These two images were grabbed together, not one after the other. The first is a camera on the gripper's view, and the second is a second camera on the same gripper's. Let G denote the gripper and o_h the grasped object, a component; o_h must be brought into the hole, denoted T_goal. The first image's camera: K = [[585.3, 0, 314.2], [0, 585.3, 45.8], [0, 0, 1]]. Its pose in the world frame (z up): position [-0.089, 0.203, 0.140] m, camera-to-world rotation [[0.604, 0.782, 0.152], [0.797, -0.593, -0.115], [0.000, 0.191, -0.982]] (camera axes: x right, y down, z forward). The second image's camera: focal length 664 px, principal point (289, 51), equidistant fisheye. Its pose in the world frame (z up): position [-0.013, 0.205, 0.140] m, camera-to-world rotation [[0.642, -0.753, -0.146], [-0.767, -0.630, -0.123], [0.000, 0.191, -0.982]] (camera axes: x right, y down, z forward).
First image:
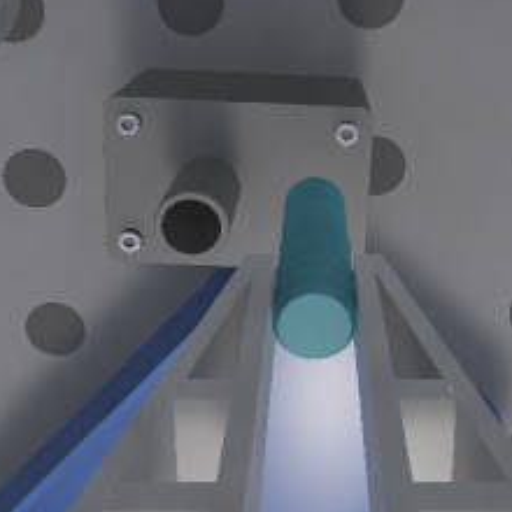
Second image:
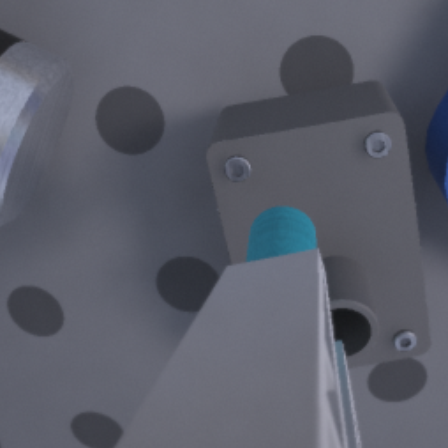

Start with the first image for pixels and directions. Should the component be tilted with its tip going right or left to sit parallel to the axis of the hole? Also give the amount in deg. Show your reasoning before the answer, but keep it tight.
Tip at (314, 203)
30 mm back along its center line: (314, 309)
If it were straight, that would be at (314, 309)
The difference has a component of 0.0 px right
At about 7.75 px/mm, that's 0.0 / 7.75 = 0.0 mm
Its back end leans asin(0.0 / 30) = 0° that way
So: 0°
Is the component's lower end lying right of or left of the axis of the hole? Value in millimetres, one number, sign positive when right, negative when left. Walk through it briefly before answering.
Tip at (314, 203), hole at (191, 227)
Gap along the axis ≈ 1.1 mm
Pushed straight in, it lands at (314, 200)
Its miss has a component of 114.8 px right
Scale that way ≈ 5.52 px/mm
Offset = 114.8 / 5.52 = 20.8 mm
So: 20.8
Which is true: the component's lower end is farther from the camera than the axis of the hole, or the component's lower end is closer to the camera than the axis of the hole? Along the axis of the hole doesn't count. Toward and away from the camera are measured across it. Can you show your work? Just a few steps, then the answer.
The first image: tip at (314, 203), hole at (191, 227)
The second image: tip at (282, 233), hole at (340, 333)
Let g be the gap along the axis, d the offset away from the first image's camera, and s the offset to the right in the first image
s ≈ 20.8 mm
In the first image it looks -11.2 mm out along the axis: 0.5 g + 0.85 d - 0.16 s = -11.2
In the second image it looks -7.4 mm across the axis (right is positive): 0.99 d + 0.12 s = -7.4
Solving: g = 1.2 mm, d = -10.0 mm
So: closer
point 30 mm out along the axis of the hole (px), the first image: (144, 339)
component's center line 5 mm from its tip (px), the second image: (282, 248)
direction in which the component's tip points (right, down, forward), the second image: [0.00, -0.19, 0.98]
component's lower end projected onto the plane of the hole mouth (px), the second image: (282, 230)
